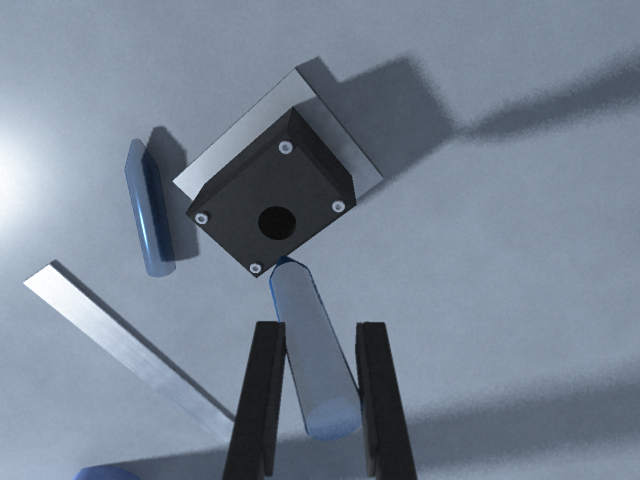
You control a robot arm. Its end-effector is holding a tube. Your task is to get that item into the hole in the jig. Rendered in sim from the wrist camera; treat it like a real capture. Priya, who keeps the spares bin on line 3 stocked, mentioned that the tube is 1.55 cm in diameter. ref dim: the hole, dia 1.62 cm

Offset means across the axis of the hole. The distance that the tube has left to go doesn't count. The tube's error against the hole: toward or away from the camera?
Away
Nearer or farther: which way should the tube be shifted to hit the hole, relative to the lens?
Nearer
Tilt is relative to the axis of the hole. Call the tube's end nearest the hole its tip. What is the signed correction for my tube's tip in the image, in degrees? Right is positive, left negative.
14°
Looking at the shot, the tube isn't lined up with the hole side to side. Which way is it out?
Right
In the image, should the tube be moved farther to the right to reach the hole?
No
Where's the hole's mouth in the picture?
(277,223)
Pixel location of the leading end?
(283,259)
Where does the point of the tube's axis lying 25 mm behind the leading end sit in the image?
(296,298)
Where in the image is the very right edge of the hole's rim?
(296,226)
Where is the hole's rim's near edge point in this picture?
(280,206)
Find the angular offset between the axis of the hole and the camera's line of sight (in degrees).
28
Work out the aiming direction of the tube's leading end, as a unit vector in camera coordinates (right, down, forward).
[-0.24, -0.49, 0.84]
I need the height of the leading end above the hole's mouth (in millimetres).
20.8
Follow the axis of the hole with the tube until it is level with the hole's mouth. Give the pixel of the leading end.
(287,233)
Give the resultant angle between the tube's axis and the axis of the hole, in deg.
14
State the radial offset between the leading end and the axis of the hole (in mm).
6.5
